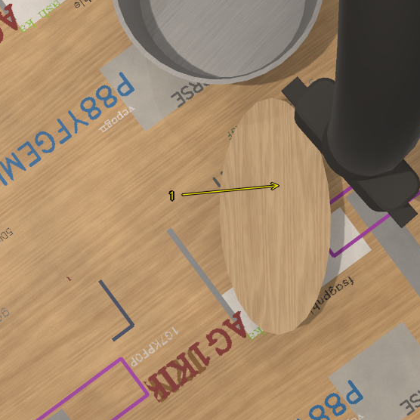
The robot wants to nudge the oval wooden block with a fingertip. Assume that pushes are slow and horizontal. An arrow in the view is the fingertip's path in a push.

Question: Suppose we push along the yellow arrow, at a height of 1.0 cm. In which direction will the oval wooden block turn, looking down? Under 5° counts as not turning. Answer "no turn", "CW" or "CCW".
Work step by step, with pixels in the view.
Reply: The push goes from [182, 194] to [277, 185].
In the view, it goes mostly right.
The center of mass is at [275, 216].
The push's line passes above the center of mass.
Pushing right, above the center of mass, turns it clockwise.
Answer: CW
